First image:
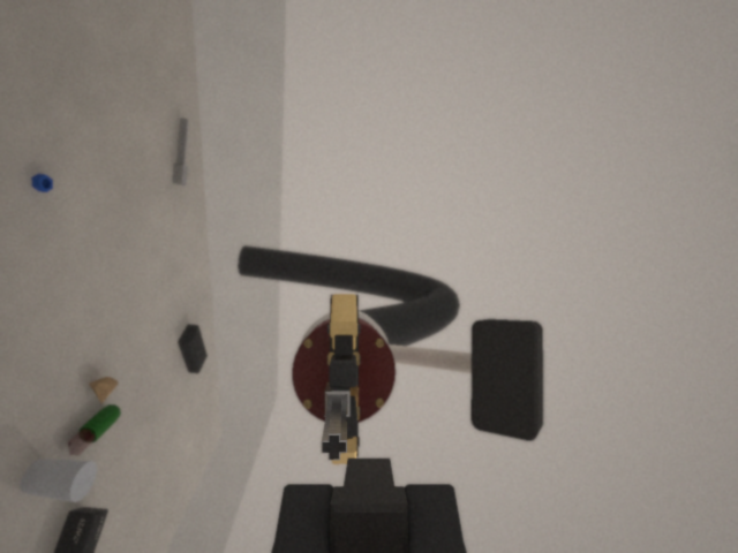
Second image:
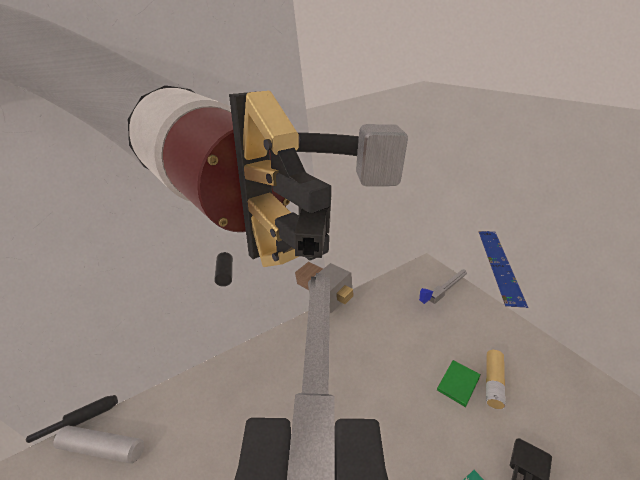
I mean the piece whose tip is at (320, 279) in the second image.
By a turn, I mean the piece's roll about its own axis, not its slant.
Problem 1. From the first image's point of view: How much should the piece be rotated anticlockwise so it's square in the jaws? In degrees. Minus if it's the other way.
0
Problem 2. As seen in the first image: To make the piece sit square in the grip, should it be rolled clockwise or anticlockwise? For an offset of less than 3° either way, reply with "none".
none
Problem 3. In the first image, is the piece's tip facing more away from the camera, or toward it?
toward
